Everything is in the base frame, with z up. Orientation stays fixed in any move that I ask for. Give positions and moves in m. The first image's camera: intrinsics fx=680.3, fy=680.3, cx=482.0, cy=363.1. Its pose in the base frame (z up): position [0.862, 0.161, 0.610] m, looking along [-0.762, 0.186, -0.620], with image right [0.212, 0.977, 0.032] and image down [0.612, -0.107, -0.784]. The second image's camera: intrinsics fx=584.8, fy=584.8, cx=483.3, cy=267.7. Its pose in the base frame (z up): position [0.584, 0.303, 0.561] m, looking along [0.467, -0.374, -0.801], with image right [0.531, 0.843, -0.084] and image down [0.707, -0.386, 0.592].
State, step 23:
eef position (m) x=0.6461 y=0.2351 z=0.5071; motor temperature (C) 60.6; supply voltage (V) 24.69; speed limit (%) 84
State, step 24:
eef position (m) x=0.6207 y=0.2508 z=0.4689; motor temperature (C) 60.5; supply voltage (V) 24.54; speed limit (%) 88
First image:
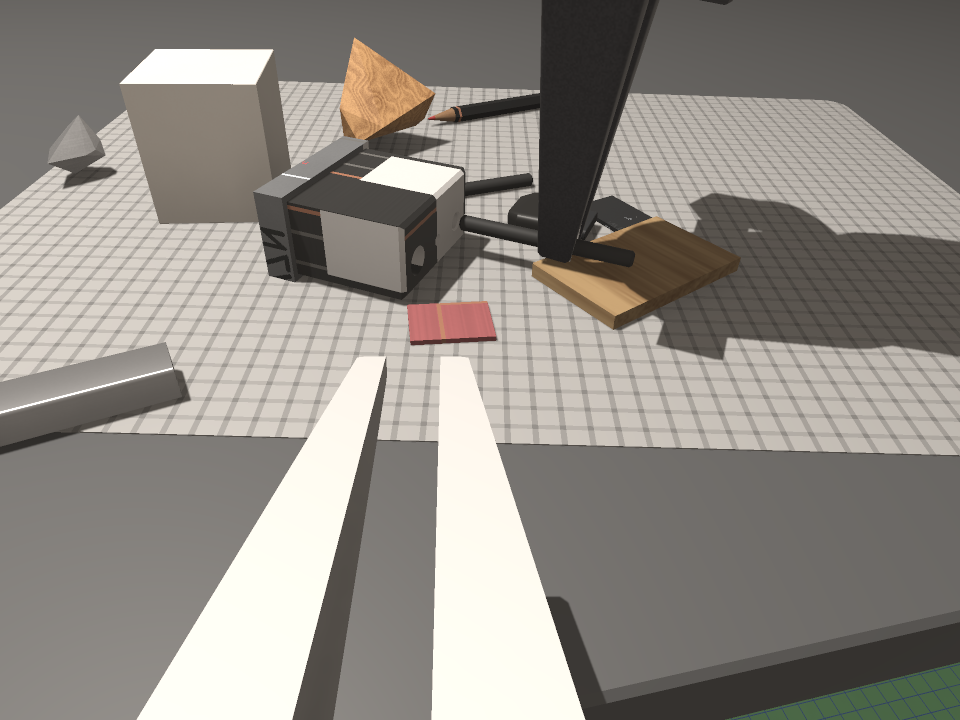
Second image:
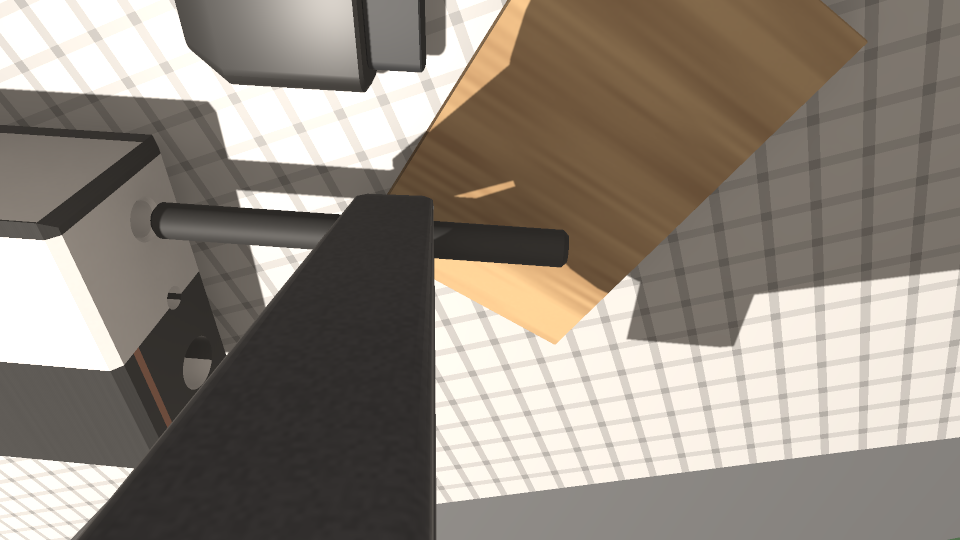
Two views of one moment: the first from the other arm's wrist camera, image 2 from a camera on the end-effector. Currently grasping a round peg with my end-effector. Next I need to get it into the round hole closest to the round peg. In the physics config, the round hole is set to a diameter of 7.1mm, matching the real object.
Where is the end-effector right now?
x=0.6207 y=0.2508 z=0.4689

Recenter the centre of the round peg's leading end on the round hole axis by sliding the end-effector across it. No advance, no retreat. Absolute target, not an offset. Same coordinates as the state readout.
x=0.6208 y=0.2508 z=0.4689
